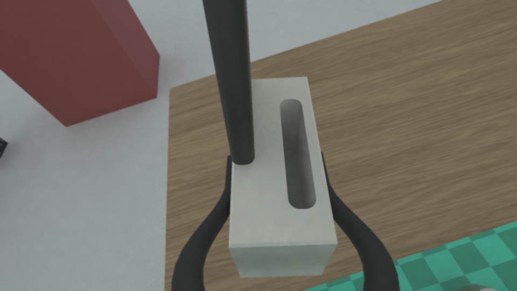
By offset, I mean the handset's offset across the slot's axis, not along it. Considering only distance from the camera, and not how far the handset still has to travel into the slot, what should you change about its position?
Move it closer to the camera
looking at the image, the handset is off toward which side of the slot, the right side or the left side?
the left side
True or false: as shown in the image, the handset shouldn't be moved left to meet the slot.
True
